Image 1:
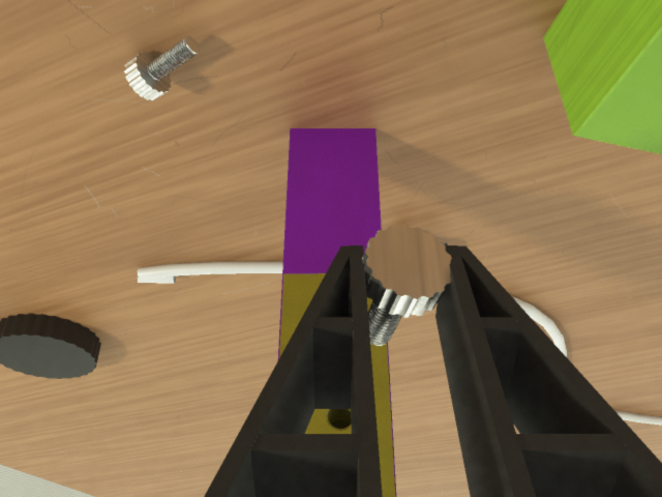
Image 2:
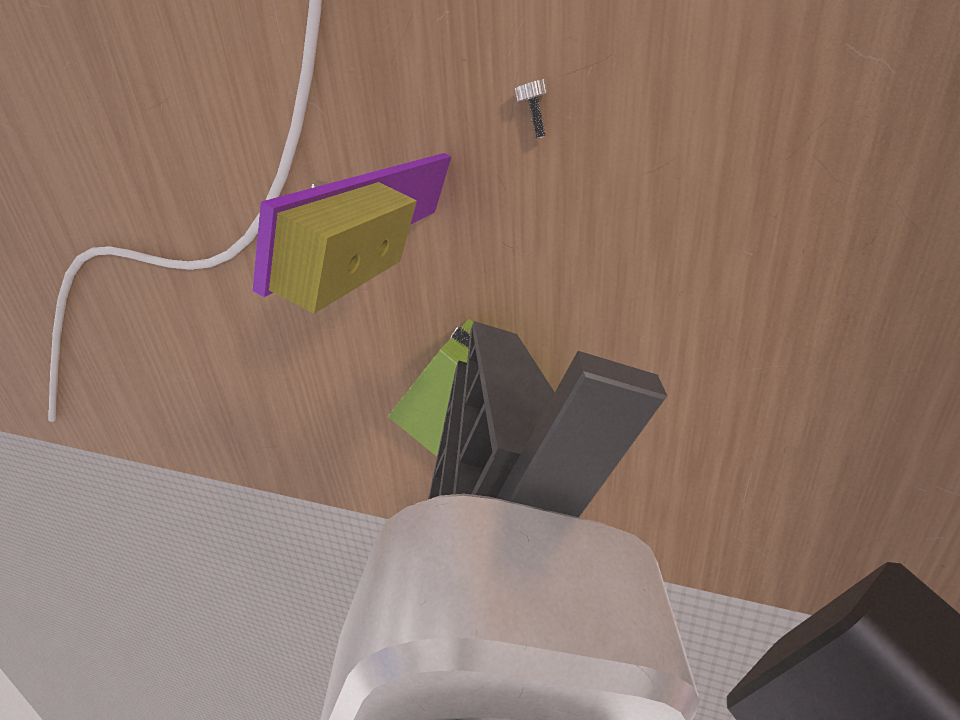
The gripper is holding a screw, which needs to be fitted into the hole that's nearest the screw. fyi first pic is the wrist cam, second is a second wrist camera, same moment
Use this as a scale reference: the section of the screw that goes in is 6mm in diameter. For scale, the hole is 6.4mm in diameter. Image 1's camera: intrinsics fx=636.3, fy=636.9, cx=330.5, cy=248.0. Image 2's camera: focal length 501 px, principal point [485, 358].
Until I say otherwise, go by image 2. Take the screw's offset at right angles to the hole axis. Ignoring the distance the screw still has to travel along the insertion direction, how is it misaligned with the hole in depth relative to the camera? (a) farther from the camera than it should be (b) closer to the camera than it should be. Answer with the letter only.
a

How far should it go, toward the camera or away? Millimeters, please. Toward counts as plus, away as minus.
+3.7 mm

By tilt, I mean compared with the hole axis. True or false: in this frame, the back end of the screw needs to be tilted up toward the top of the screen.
True

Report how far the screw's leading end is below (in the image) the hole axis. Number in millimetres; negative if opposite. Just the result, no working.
5.0

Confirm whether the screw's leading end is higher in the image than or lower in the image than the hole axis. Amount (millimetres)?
lower, 5.0 mm
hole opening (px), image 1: [340, 414]
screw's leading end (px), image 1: [376, 332]
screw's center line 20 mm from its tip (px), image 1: [404, 271]
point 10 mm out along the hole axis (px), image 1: [341, 398]
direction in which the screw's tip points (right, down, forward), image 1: [-0.17, 0.59, 0.79]
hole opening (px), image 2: [354, 264]
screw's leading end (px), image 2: [454, 331]
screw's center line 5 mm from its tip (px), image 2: [466, 339]
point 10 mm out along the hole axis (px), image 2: [379, 276]
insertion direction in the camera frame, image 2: [-0.89, -0.45, 0.11]
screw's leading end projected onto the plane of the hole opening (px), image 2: [351, 279]
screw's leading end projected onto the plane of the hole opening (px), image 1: [366, 412]

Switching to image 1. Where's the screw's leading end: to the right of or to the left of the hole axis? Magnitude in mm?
right, 6.1 mm
